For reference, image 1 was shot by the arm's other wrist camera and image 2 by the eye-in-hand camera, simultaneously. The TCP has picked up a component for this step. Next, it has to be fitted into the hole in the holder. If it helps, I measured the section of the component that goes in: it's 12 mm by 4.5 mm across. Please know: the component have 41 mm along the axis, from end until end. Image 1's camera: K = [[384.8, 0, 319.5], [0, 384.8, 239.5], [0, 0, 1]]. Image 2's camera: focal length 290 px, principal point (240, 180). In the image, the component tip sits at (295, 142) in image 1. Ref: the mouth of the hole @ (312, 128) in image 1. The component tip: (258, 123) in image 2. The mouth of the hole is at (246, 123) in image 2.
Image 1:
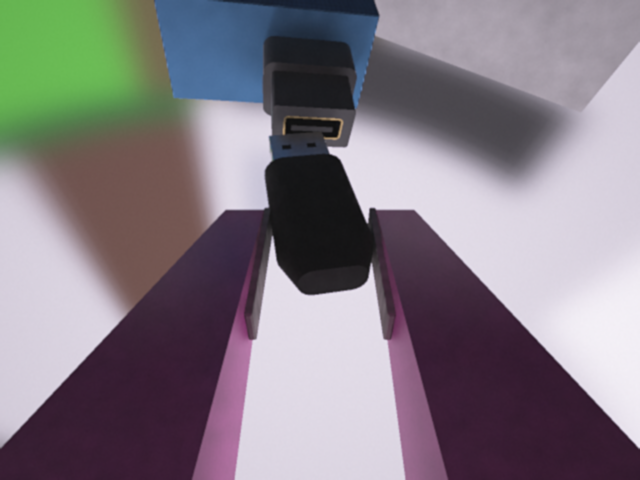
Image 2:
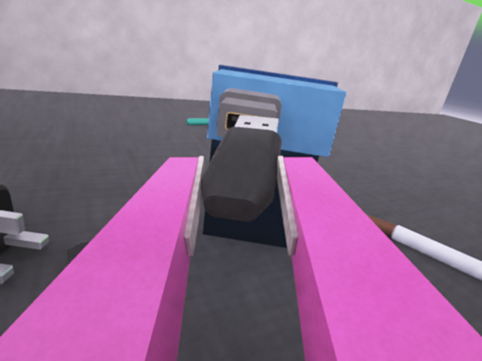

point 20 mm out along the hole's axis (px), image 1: (320, 194)
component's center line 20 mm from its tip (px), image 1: (310, 195)
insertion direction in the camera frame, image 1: [-0.09, -0.82, 0.56]
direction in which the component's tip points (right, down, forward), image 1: [-0.18, -0.68, 0.71]
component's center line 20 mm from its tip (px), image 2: (248, 155)
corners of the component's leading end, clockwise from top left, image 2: (239, 114), (278, 118), (277, 131), (239, 128)
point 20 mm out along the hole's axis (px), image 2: (240, 140)
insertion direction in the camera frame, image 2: [0.09, -0.40, 0.91]
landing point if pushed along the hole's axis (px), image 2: (258, 121)
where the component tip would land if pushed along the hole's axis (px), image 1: (294, 132)
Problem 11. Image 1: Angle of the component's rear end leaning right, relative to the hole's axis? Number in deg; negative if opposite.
6
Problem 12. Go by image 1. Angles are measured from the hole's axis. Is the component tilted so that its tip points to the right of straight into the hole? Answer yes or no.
no
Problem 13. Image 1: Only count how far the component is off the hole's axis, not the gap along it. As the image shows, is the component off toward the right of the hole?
No
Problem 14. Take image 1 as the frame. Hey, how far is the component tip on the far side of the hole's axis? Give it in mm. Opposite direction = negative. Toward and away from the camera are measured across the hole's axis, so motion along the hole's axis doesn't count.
0.8
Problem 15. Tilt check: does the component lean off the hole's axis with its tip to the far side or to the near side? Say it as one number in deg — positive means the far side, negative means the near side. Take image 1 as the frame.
11
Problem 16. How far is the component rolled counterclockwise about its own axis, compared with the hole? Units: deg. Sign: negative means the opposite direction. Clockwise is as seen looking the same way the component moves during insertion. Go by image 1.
5
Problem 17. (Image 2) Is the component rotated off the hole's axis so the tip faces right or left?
right
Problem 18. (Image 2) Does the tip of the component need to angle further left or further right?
Further left
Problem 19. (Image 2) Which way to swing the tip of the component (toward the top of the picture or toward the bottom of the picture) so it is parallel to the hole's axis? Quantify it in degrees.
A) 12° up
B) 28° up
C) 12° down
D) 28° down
C
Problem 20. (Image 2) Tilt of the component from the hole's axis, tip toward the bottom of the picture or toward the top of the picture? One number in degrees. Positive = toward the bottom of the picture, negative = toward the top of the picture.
-12
